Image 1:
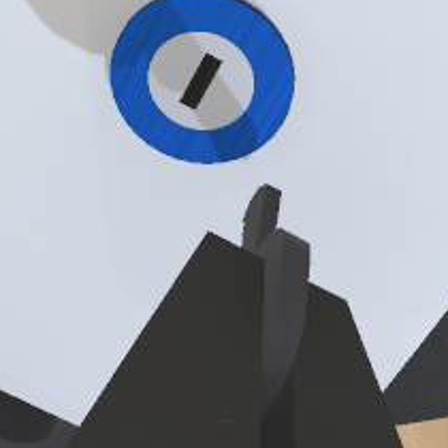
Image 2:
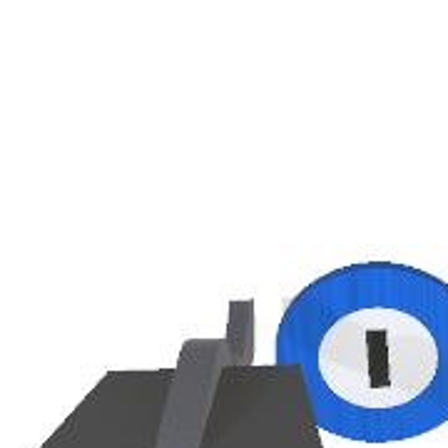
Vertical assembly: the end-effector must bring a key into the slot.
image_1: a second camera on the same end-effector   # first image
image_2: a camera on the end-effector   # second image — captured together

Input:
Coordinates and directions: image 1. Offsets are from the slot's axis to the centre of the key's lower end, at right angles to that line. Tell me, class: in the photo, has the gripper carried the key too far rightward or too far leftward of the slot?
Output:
It has carried it too far rightward.
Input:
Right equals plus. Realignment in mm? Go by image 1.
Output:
-11.5 mm
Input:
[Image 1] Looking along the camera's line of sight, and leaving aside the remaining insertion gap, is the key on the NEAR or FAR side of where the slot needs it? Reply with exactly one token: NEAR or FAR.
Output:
FAR
